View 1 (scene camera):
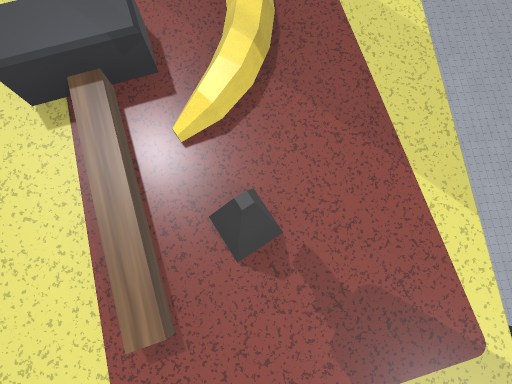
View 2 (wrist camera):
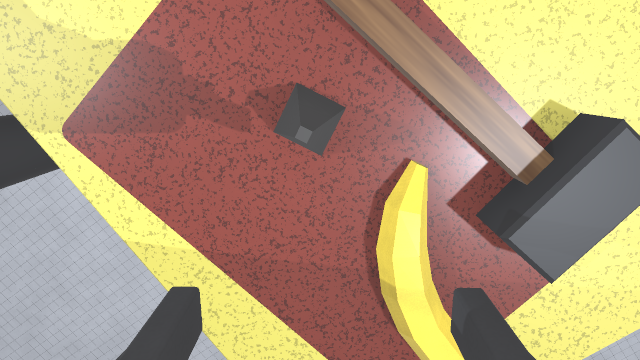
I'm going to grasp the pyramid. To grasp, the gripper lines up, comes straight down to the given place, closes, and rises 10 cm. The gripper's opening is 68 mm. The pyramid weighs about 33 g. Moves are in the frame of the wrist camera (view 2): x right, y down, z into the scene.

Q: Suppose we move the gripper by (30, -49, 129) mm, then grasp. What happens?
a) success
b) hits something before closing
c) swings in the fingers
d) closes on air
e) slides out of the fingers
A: b

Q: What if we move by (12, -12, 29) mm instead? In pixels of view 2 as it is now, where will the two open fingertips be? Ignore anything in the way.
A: (260, 248) and (459, 249)

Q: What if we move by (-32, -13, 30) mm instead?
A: (135, 245) and (331, 245)
